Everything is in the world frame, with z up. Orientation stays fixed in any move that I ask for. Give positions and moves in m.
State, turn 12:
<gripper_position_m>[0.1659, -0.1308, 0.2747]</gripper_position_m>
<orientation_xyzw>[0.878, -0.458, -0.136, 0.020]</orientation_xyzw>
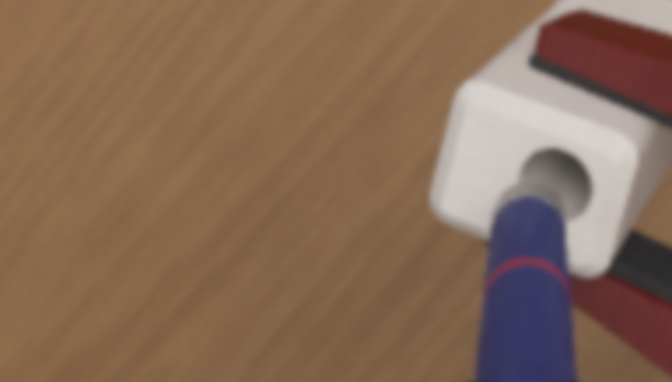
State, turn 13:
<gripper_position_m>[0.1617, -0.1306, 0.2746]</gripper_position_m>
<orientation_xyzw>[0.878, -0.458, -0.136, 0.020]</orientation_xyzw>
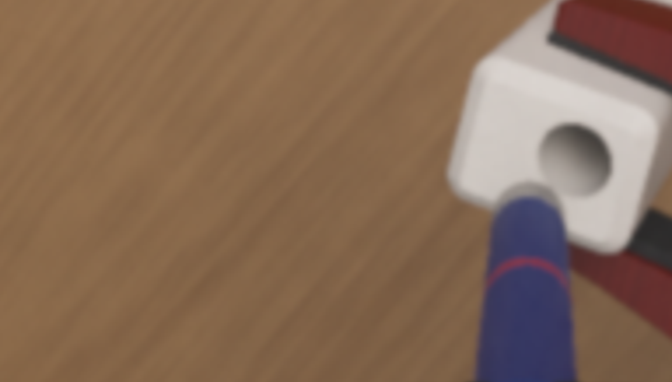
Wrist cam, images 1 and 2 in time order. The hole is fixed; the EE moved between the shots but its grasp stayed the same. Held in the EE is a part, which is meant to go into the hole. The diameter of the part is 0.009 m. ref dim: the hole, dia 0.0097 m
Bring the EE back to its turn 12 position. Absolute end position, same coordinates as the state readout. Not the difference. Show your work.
Now at [0.1617, -0.1306, 0.2746]
Move by [0.0042, -0.0002, 0.0001]
x: 0.1617 + 0.0042 = 0.1659
y: -0.1306 - 0.0002 = -0.1308
z: 0.2746 + 0.0001 = 0.2747
So: [0.1659, -0.1308, 0.2747]

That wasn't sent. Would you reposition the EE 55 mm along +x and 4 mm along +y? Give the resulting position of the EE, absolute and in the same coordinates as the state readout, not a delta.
[0.2167, -0.1266, 0.2746]
